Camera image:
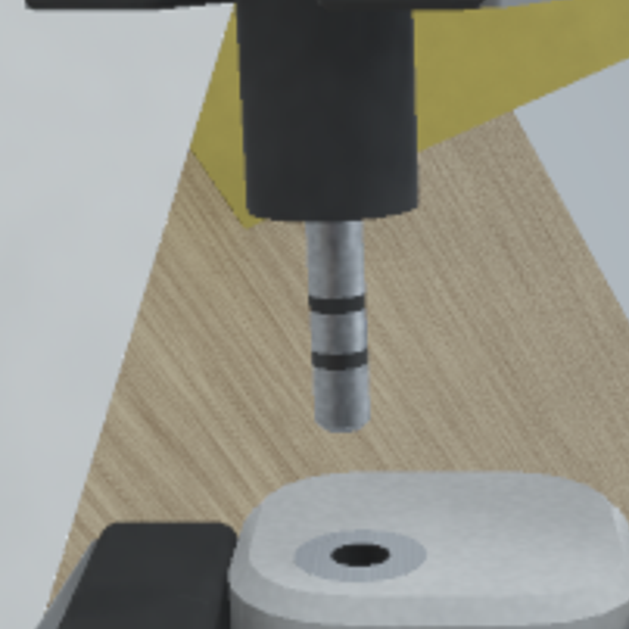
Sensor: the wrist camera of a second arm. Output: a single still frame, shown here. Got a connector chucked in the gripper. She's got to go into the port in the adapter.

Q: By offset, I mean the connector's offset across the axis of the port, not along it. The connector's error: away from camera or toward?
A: Toward the camera.
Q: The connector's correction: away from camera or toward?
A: Away from the camera.
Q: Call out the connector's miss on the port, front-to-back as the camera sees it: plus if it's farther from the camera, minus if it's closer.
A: -2 mm
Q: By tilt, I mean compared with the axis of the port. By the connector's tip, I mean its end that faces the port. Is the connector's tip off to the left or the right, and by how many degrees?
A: The right, 2°
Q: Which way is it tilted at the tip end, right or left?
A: right
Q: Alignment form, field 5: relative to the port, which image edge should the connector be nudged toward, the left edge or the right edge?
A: Right edge
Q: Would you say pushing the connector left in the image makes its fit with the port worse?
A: Yes
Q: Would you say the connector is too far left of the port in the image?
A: Yes
